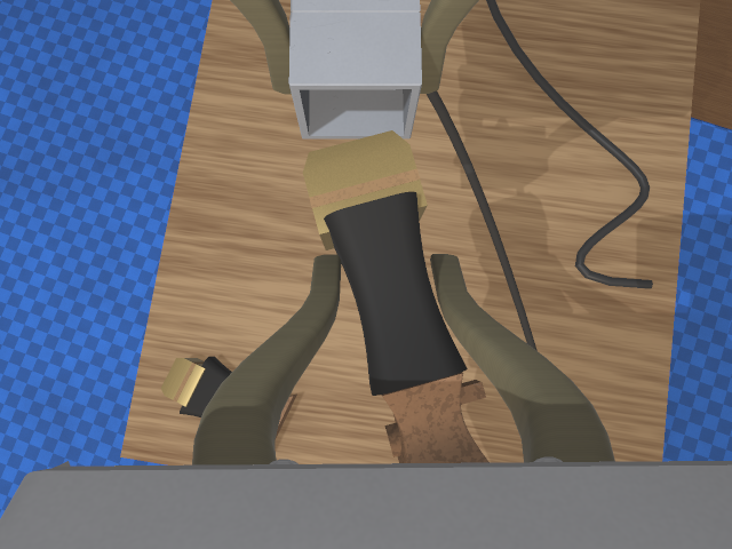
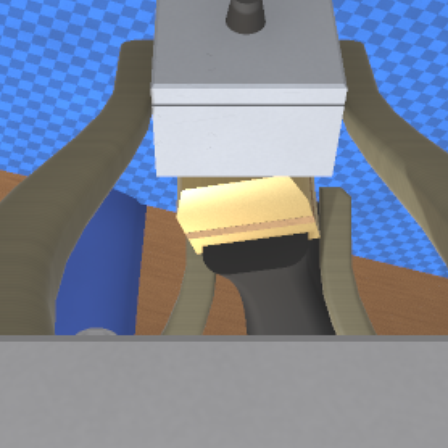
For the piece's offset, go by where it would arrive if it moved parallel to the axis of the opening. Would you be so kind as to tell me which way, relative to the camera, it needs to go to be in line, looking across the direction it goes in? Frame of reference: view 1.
Toward the camera

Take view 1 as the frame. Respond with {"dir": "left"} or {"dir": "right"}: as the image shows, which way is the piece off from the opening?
{"dir": "left"}

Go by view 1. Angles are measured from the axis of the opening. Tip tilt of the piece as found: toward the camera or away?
As found, the tip is tilted 4° toward the camera.

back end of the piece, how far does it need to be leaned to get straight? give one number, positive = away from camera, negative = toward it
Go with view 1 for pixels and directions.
-4°

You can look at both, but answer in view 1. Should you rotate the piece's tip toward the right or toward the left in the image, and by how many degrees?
Toward the right, 15°
